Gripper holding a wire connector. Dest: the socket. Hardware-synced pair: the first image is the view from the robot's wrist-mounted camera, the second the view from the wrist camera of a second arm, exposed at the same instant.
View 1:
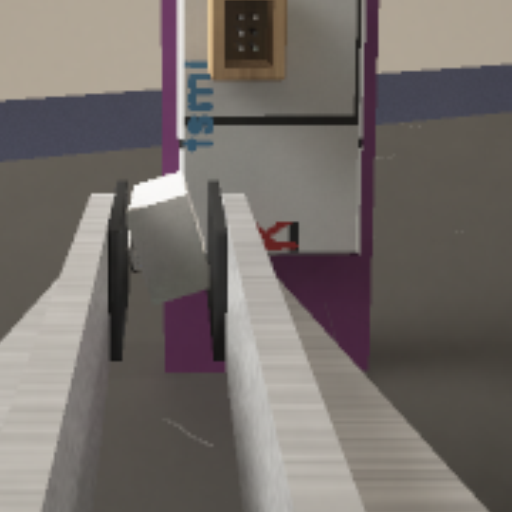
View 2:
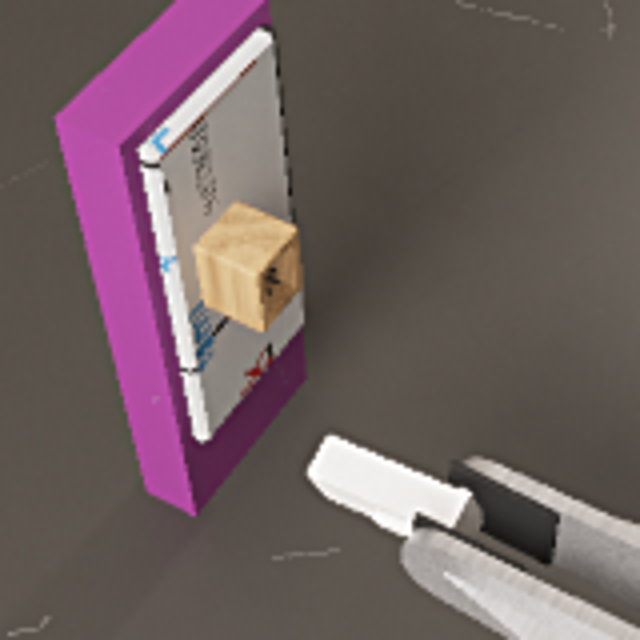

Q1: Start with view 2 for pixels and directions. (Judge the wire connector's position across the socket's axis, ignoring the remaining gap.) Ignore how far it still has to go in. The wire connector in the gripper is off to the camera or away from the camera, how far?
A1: Away from the camera, 14.8 mm.
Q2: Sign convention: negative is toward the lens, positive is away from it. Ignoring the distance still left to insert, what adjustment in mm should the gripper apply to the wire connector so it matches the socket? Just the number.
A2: -14.8
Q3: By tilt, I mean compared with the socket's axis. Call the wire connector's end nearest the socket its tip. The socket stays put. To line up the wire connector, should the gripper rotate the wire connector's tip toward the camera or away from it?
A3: Rotate the tip 5° toward the camera.
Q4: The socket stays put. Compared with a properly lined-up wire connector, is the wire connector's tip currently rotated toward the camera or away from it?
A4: The tip is rotated 5° away from the camera.
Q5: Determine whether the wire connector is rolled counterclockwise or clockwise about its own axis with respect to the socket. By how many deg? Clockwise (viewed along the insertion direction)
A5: 17° counterclockwise
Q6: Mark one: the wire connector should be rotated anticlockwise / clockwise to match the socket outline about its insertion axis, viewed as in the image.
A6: clockwise
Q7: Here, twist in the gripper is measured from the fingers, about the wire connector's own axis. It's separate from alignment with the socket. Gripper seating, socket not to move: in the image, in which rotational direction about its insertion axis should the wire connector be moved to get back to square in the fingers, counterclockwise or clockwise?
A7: Clockwise
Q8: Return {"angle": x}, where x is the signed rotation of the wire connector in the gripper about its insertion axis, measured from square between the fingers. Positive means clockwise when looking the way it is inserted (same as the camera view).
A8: {"angle": -17}
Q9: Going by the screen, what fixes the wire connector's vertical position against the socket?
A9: Bring it higher
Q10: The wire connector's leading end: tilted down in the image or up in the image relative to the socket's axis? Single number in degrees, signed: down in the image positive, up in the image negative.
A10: 3
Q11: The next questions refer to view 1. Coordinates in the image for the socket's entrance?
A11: (248, 34)
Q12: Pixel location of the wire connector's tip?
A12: (168, 211)
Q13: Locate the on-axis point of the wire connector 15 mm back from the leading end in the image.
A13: (169, 230)
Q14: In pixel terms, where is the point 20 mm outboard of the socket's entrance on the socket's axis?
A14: (260, 46)
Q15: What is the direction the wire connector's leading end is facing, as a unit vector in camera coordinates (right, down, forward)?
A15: [0.00, -0.08, 1.00]
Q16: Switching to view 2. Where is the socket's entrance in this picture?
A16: (281, 281)
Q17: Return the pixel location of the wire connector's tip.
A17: (326, 465)
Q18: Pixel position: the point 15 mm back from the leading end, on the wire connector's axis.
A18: (401, 498)
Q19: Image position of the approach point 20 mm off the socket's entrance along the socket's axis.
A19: (384, 329)
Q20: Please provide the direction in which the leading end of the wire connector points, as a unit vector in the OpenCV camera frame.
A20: [-0.87, -0.33, 0.36]
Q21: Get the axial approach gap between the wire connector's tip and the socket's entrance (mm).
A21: 15.8
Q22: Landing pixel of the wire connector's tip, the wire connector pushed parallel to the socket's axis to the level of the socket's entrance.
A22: (248, 426)
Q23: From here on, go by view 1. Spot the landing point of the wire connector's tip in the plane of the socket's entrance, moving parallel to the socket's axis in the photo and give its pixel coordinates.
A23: (168, 185)
